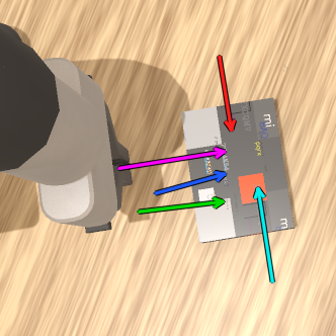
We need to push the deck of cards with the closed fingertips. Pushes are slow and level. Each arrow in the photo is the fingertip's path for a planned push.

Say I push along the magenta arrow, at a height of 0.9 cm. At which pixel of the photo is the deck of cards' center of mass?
[238, 170]

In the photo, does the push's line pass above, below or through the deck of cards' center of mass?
Above it

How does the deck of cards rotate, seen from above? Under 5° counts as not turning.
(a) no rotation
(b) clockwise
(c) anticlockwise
b
